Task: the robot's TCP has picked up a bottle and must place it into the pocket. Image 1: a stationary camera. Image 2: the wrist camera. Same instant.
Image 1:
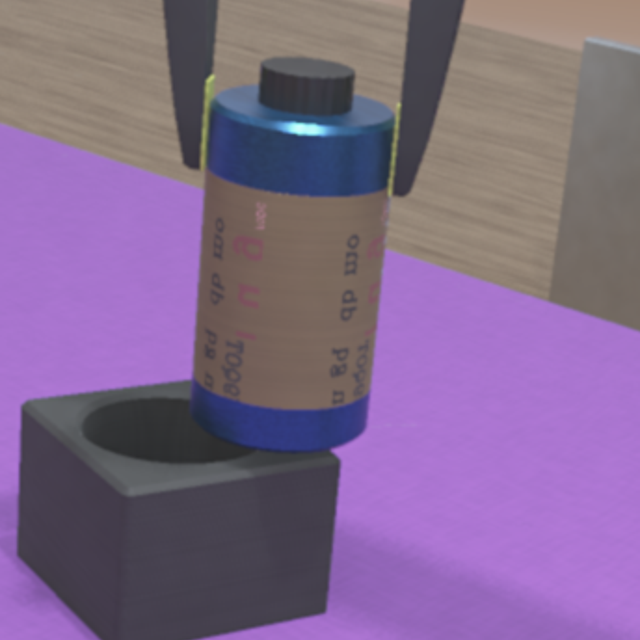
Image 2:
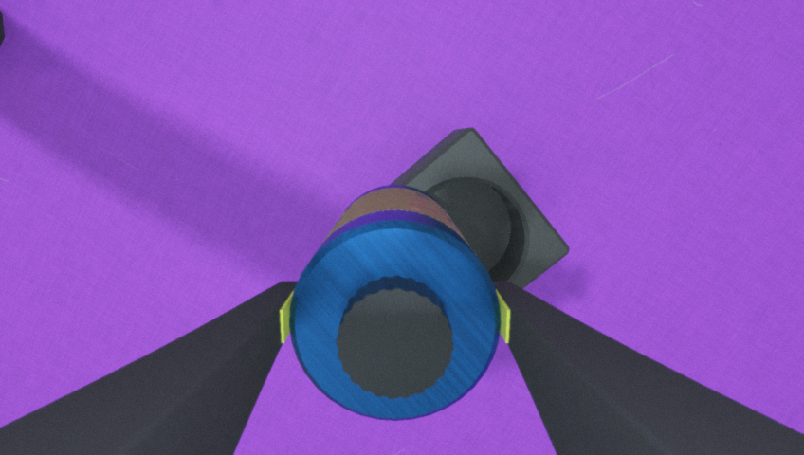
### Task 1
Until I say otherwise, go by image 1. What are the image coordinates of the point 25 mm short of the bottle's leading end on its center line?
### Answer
x=284, y=351
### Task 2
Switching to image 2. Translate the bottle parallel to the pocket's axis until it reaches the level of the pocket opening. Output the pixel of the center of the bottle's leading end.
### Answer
x=395, y=241
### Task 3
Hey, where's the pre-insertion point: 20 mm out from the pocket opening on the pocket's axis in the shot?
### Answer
x=470, y=250
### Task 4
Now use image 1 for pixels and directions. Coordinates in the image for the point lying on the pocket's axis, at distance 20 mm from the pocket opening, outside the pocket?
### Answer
x=177, y=370
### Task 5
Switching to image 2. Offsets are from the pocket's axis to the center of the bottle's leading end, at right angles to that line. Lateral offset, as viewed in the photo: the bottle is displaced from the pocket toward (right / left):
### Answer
Left
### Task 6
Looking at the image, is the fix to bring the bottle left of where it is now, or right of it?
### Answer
The fix is to bring it right.
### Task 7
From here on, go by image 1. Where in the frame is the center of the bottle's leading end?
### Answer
x=278, y=421
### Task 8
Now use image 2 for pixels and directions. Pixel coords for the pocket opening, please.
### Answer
x=464, y=242
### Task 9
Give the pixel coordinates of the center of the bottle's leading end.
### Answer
x=395, y=244
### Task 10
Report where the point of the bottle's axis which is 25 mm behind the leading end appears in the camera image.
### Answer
x=395, y=256
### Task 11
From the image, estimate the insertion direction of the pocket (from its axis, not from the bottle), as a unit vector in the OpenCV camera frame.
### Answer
[0.00, -0.19, 0.98]
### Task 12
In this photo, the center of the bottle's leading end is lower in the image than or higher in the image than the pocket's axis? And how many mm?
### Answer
0 mm
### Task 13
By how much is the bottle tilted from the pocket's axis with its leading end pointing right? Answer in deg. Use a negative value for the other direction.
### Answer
0.0
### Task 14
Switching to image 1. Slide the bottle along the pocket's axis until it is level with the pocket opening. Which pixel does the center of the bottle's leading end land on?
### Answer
x=276, y=440
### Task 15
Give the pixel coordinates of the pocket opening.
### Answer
x=174, y=425
